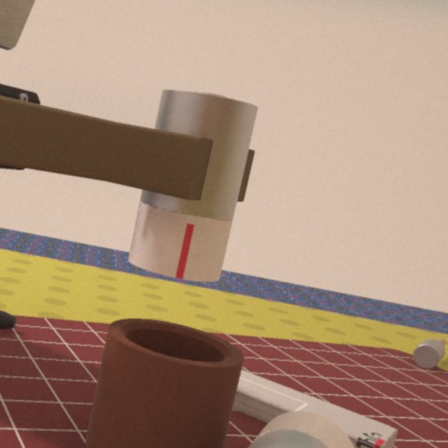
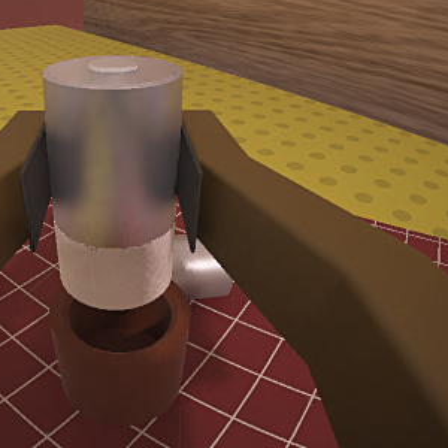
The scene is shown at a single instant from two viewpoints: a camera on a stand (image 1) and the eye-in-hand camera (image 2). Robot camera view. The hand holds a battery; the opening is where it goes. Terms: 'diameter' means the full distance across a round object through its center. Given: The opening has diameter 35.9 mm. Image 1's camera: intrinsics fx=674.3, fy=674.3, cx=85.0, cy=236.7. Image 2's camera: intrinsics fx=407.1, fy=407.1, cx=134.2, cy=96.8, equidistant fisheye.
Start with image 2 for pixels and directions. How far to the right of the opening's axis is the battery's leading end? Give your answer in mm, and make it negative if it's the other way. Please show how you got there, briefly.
Tip at [116, 271], opening at [119, 309]
Gap along the axis ≈ 24.3 mm
Pushed straight in, it lands at [117, 323]
Its miss has a component of 2.7 px left
Scale that way ≈ 2.97 px/mm
Offset = 2.7 / 2.97 = 0.9 mm
Final answer: -0.9
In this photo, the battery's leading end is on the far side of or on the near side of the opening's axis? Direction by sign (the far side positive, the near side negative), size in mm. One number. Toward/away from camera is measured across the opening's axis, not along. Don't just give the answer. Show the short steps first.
Image 2: tip at [116, 271], opening at [119, 309]
Image 1: tip at [173, 269], opening at [175, 340]
Let g be the gap along the axis, d the offset away from image 2's camera, and s the offset to the right in image 2
s ≈ -0.9 mm
In image 2 it looks 11.6 mm out along the axis: 0.68 g + 0.73 d = 11.6
In image 1 it looks 24.3 mm out along the axis: 0.96 g - 0.09 d - 0.25 s = 24.3
Solving: g = 24.4 mm, d = -6.9 mm
Final answer: -6.9
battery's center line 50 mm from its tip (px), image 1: [203, 130]
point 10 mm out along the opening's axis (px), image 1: [181, 313]
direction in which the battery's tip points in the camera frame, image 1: [-0.19, 0.97, 0.15]
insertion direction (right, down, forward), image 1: [-0.19, 0.97, 0.15]
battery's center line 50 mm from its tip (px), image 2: [113, 112]
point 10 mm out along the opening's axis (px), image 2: [119, 289]
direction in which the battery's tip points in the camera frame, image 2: [-0.01, 0.96, 0.29]
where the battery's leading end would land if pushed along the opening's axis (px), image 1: [159, 334]
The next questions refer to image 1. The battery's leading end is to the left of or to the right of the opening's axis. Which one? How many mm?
left, 6.0 mm
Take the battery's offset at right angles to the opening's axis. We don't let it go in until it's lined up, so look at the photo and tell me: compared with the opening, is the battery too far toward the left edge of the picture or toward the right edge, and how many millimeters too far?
Toward the left edge, 6.0 mm
